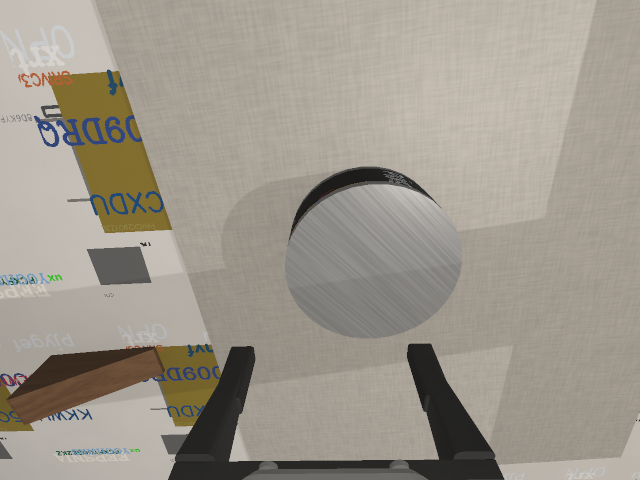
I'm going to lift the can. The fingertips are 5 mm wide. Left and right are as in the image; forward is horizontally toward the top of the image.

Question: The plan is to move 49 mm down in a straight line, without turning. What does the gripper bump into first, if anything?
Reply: The can
